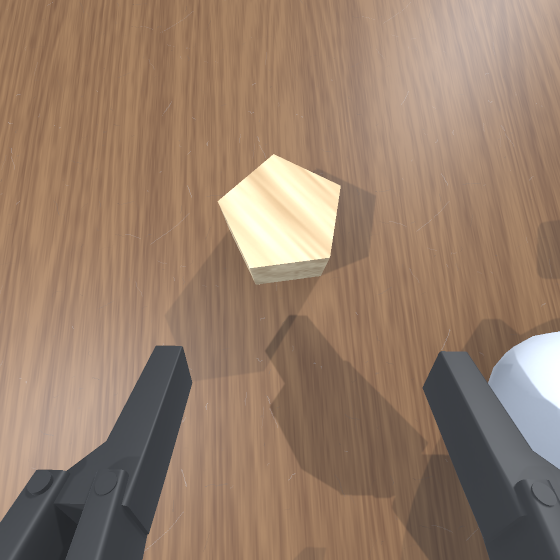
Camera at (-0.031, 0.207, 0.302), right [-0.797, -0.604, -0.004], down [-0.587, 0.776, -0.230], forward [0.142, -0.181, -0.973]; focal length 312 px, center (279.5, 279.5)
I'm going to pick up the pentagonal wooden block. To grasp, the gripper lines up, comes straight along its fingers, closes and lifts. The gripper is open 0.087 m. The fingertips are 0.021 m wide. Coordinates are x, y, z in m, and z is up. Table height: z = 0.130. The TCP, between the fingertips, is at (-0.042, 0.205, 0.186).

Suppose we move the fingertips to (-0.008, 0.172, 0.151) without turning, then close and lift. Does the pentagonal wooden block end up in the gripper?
Yes.
